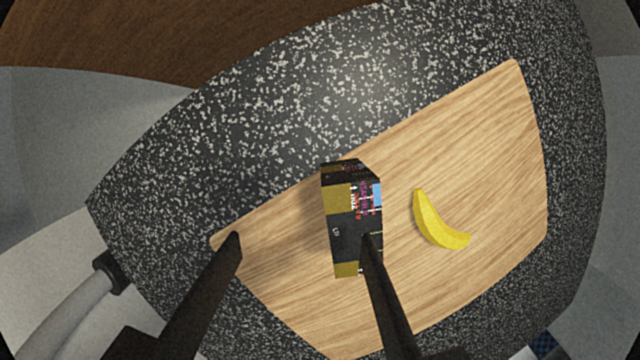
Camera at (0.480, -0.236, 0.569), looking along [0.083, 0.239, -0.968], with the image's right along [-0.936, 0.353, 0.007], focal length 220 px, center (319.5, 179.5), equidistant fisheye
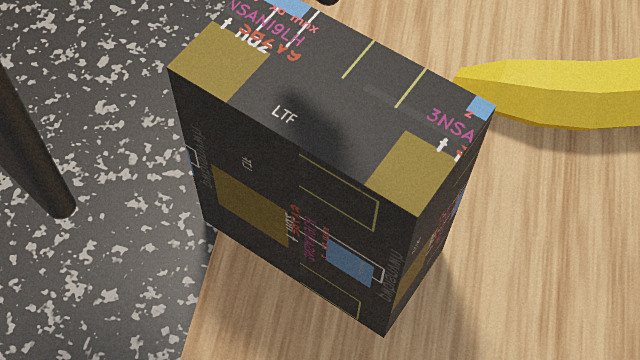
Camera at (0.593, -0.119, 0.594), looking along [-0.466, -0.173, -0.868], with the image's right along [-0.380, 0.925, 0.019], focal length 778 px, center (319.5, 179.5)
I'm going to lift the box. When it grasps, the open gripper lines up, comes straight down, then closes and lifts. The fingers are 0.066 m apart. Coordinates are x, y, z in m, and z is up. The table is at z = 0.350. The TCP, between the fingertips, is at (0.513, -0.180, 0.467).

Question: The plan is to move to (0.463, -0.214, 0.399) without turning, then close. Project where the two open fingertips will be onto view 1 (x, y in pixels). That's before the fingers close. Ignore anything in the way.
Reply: (306, 143) and (389, 145)

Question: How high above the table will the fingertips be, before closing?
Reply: 0.049 m

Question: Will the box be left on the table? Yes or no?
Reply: Yes
